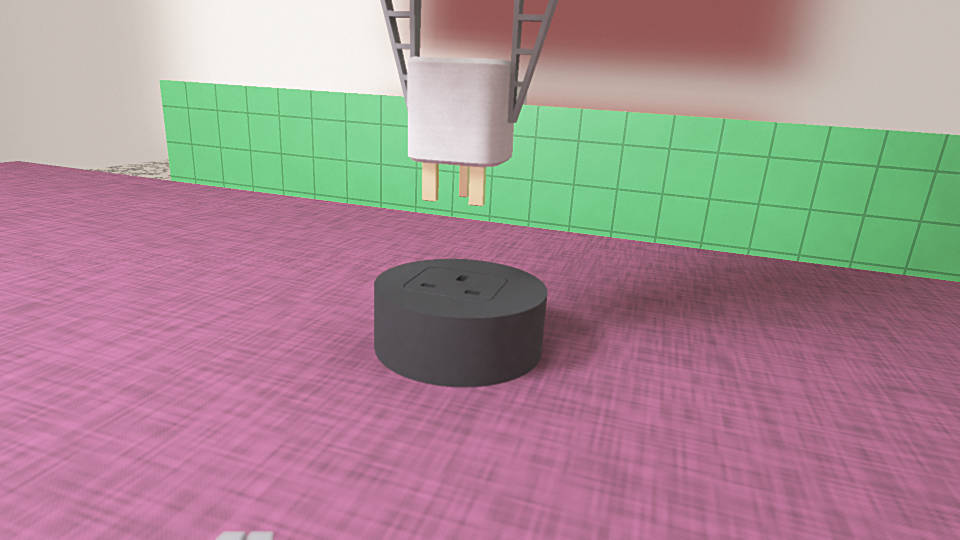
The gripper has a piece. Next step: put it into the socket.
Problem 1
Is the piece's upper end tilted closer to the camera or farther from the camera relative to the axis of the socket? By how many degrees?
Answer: closer, 1 deg
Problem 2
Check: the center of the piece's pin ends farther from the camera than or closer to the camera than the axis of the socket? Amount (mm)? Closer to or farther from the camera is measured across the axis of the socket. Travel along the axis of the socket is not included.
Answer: farther, 0.1 mm
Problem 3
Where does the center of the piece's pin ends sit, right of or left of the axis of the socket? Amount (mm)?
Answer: left, 0.2 mm
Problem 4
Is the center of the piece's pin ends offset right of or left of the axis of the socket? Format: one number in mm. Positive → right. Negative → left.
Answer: -0.2
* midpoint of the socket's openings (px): (457, 282)
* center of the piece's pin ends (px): (460, 198)
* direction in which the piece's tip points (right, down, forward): [-0.03, 0.94, 0.33]
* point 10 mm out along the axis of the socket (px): (458, 263)
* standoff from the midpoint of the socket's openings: 41.1 mm
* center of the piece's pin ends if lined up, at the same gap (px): (460, 198)
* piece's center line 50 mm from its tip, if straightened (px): (465, 84)
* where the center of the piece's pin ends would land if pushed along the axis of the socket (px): (456, 282)
